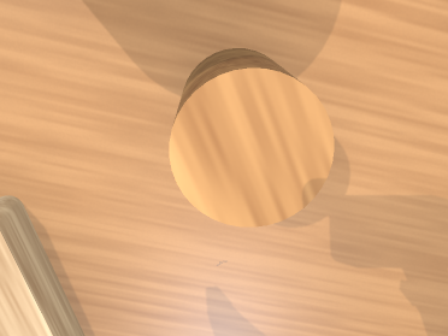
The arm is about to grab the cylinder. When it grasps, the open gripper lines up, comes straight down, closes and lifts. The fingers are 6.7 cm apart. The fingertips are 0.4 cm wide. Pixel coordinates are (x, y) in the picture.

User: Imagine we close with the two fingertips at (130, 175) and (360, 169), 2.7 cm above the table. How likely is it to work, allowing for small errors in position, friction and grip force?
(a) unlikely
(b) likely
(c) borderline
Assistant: c
